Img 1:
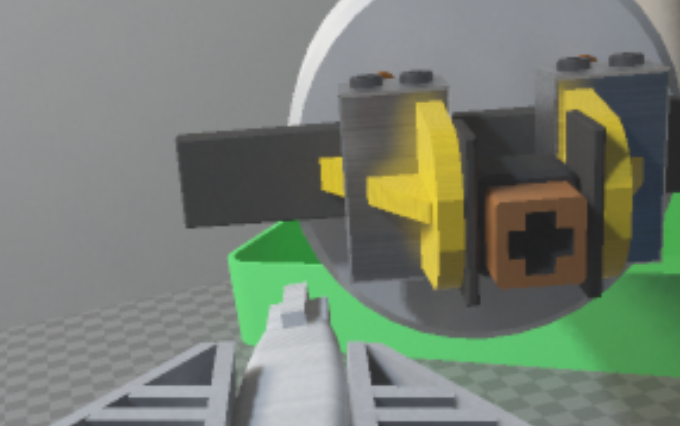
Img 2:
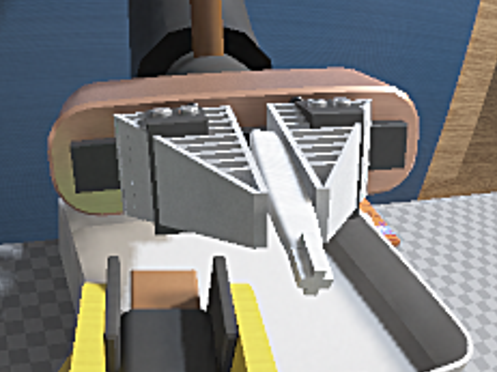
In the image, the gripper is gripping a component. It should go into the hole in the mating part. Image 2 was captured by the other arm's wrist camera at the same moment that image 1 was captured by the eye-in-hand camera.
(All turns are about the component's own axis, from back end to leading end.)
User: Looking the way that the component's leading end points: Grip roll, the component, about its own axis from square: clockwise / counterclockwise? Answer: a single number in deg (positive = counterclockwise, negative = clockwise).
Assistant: 10
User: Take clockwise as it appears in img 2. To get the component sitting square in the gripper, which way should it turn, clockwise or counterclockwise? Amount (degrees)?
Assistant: Counterclockwise, 10 degrees
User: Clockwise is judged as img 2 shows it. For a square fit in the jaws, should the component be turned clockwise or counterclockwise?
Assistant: Counterclockwise
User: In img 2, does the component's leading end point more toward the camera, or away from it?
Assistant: Toward
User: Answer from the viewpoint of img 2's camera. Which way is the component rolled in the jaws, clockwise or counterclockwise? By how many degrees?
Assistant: Clockwise, 10 degrees
